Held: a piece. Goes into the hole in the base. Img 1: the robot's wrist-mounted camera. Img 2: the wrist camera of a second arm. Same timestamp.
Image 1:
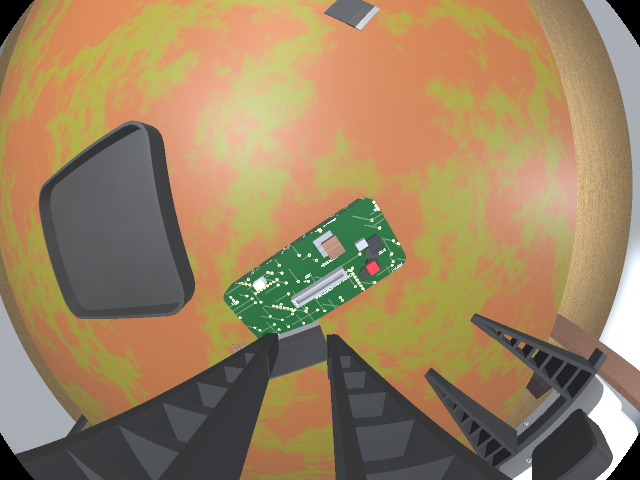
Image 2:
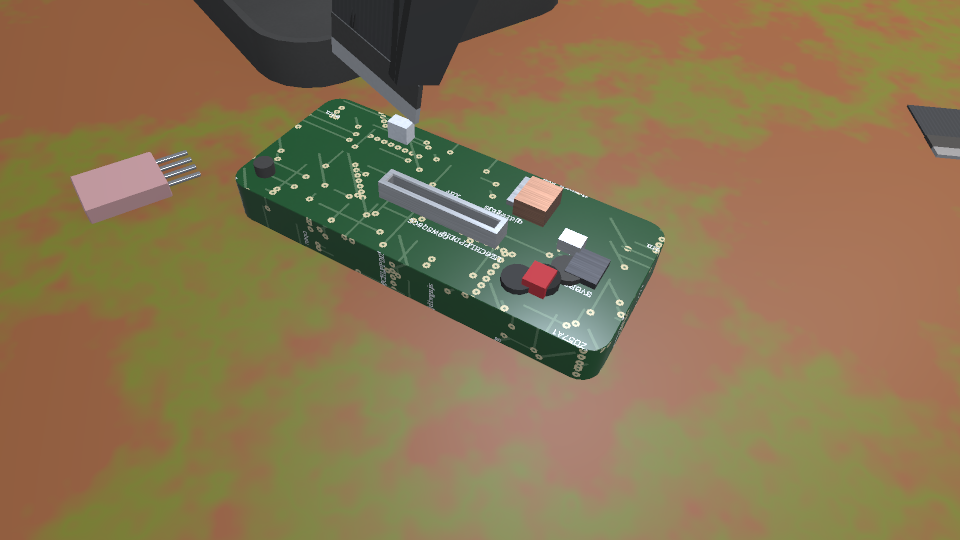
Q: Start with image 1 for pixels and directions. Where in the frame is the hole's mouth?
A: [319, 289]

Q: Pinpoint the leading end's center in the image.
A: [289, 332]

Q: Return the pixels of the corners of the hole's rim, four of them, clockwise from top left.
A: [295, 301], [341, 272], [344, 276], [297, 305]

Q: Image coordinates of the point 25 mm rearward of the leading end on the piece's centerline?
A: [294, 368]

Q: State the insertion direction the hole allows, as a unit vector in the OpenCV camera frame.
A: [-0.05, -0.23, 0.97]

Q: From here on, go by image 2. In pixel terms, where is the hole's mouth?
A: [441, 200]

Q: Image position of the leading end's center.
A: [374, 86]

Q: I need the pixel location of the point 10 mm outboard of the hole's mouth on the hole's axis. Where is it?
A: [442, 167]

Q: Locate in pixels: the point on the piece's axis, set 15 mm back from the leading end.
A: [376, 25]

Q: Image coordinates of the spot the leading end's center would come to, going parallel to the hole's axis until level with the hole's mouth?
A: [380, 172]

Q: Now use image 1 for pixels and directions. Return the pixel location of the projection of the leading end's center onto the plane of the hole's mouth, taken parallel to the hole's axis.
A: [292, 305]

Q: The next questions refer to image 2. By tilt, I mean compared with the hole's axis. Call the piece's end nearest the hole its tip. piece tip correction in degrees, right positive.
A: 6

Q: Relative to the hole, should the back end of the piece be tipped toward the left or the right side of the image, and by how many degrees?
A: Toward the left side, 6 degrees

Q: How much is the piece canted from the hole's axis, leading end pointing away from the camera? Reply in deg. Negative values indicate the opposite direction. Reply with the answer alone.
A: 6

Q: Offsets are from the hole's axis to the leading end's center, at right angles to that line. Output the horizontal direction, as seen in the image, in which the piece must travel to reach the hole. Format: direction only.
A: right

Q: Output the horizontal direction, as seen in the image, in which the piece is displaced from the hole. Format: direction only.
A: left

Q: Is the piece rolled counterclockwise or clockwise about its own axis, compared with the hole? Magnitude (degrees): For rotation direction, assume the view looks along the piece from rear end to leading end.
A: Clockwise, 16 degrees

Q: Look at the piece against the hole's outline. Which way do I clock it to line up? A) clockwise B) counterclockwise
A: B

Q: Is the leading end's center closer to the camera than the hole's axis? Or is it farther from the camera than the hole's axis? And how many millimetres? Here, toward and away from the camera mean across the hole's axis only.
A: Farther, 10.1 mm

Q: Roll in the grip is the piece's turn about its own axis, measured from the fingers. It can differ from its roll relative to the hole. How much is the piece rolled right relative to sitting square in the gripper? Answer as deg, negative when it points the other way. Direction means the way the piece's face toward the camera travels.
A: 19

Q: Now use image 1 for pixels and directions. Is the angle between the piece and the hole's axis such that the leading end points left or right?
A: Left
